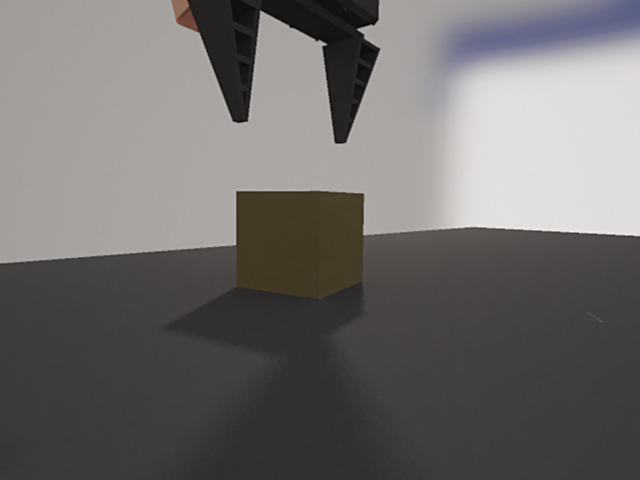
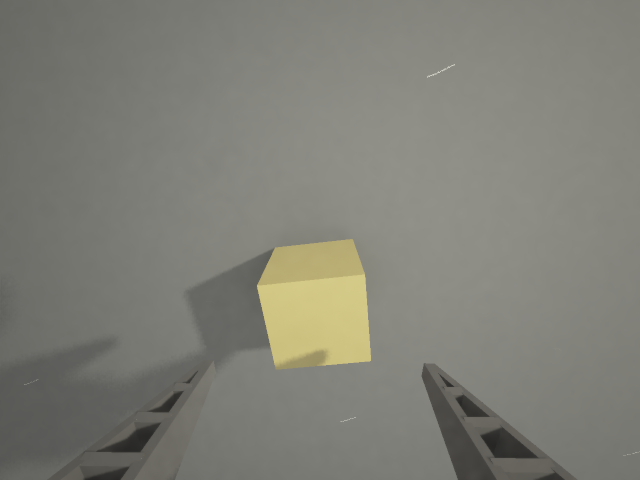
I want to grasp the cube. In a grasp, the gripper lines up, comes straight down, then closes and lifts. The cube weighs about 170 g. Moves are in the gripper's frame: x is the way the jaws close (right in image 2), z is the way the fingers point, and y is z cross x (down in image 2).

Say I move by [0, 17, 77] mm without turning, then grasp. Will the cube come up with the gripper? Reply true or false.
true
